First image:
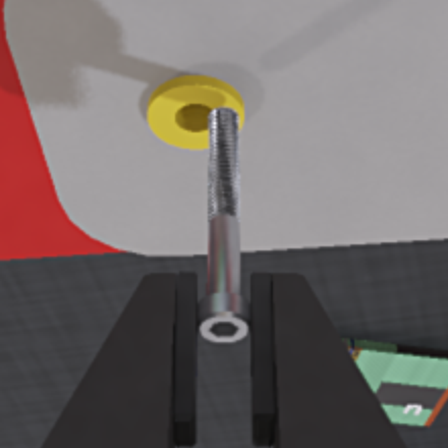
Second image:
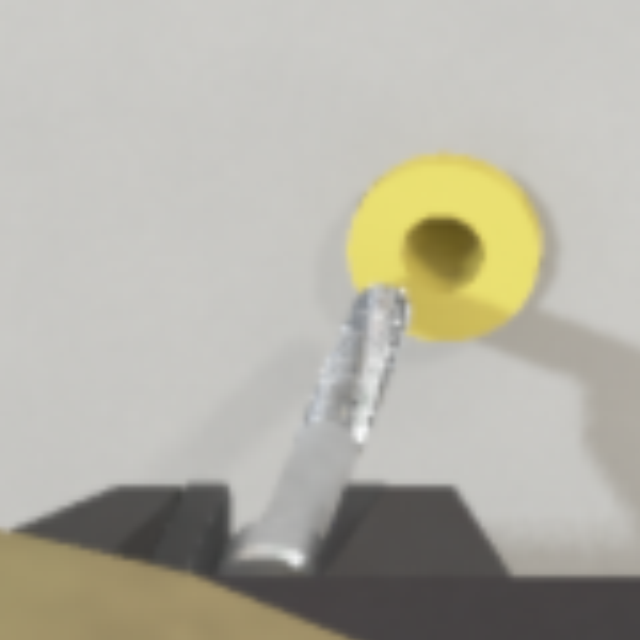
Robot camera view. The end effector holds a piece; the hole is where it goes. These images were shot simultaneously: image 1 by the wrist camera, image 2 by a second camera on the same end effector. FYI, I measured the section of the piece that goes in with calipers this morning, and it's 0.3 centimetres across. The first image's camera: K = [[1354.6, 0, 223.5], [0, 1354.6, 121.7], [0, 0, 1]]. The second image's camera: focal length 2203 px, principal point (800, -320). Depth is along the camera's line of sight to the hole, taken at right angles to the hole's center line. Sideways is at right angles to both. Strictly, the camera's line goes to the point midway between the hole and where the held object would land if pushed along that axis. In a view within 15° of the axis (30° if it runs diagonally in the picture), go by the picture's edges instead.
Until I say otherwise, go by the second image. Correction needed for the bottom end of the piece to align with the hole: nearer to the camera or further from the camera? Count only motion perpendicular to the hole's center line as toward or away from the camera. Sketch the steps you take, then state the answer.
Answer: The second image: tip at (382, 310), hole at (442, 253)
The first image: tip at (223, 116), hole at (195, 118)
Let g be the gap along the axis, d the offset away from the second image's camera, and s the offset to the right in the second image
s ≈ -1.8 mm
In the second image it looks 3.4 mm out along the axis: 0.45 g + 0.89 d + 0.02 s = 3.4
In the first image it looks -0.2 mm out along the axis: 0.74 g - 0.63 d - 0.22 s = -0.2
Solving: g = 1.7 mm, d = 3.0 mm
So: nearer

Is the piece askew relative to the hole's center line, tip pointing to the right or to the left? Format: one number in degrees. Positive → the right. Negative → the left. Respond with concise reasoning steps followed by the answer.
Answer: Tip at (382, 310)
20 mm back along its center line: (290, 542)
If it were straight, that would be at (290, 543)
The difference has a component of 0.9 px to the left
At about 24.9 px/mm, that's 0.9 / 24.9 = 0.0 mm
Its rear end leans asin(0.0 / 20) = 0° that way
So: 0
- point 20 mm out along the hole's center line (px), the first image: (192, 286)
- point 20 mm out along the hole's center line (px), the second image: (365, 471)
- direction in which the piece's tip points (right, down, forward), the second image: [0.00, -0.19, 0.98]
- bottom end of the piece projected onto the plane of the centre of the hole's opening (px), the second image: (388, 294)
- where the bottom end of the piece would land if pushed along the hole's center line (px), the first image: (223, 103)
